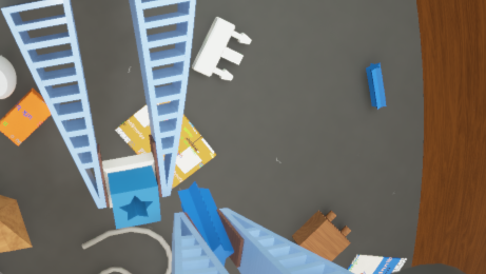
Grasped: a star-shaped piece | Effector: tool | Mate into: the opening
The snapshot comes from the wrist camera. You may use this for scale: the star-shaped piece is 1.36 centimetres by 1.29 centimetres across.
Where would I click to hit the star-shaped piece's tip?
x=192, y=194

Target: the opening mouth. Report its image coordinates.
x=136, y=208

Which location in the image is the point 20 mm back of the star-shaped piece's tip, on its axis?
x=204, y=226

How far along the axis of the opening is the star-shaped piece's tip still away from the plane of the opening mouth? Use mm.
2.4 mm

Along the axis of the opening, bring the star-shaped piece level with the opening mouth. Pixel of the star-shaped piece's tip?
x=191, y=190

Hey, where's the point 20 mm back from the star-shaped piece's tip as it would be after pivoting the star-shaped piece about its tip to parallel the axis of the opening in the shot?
x=204, y=226

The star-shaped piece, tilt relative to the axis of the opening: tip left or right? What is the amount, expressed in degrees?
0°

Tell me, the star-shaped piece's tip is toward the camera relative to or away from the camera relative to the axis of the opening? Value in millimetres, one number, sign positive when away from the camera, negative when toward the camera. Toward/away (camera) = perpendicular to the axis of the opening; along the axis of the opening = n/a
-0.3

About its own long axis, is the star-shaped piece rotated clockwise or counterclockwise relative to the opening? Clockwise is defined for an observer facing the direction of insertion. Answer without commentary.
Clockwise
